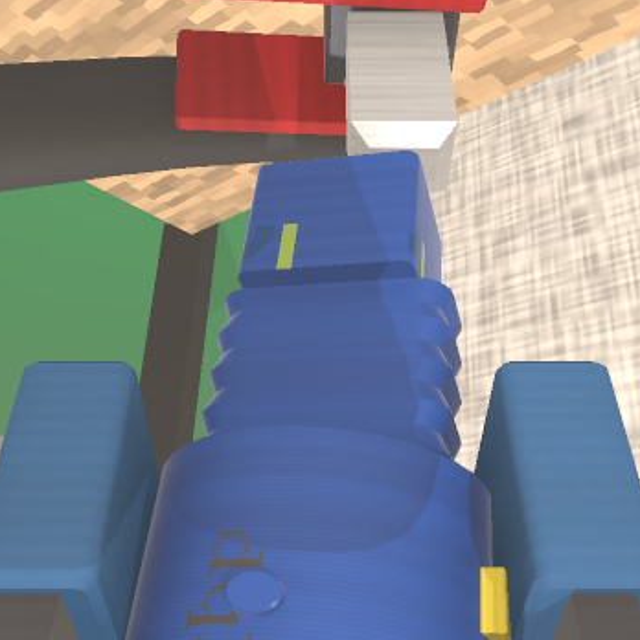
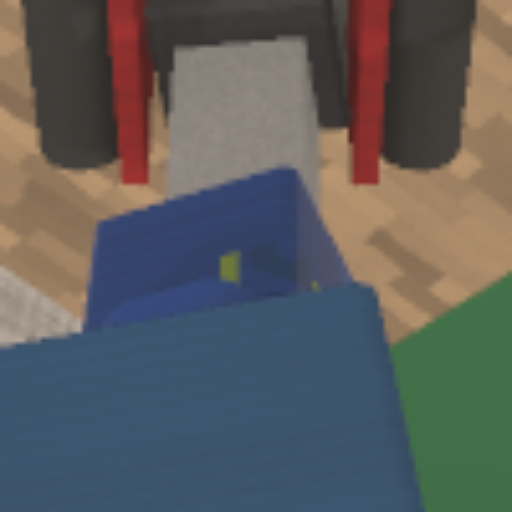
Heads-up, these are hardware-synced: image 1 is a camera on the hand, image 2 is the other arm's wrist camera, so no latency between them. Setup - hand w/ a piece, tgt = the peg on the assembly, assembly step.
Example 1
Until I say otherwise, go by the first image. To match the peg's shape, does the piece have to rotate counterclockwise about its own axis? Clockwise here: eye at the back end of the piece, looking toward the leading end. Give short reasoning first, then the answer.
Across its leading end, its midline runs from [278, 214] to [431, 201]
Matched to the peg, that would run from [275, 201] to [432, 213]
So it's rolled about 15° counterclockwise
=> No

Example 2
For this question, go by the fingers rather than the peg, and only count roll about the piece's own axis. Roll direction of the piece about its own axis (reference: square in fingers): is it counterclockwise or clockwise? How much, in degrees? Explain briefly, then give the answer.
Across its leading end, its midline runs from [278, 214] to [431, 201]
Square in the fingers, that would run from [275, 201] to [432, 213]
So it's rolled about 15° counterclockwise
=> Counterclockwise, 15°

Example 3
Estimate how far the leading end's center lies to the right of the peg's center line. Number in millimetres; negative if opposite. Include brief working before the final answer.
Leading end at [353, 207], peg at [401, 170]
Gap along the axis ≈ 4.1 mm
Pushed straight on, it lands at [352, 170]
Its miss has a component of 49.2 px left
Scale that way ≈ 11.59 px/mm
Offset = 49.2 / 11.59 = 4.2 mm
=> -4.2

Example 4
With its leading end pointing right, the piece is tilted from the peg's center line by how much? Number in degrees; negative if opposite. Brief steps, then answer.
Leading end at [353, 207]
30 mm back along its center line: [316, 574]
If it were straight, that would be at [365, 576]
The difference has a component of 49.1 px left
At about 15.96 px/mm, that's 49.1 / 15.96 = 3.1 mm
Its back end leans asin(3.1 / 30) = 6° that way, so its leading end points right
=> 6
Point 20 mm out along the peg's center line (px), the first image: [417, 375]
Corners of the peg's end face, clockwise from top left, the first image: [369, 147], [439, 147], [432, 192], [366, 192]
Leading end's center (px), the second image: [233, 267]
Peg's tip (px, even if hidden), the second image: [244, 263]
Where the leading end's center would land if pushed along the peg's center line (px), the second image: [234, 217]
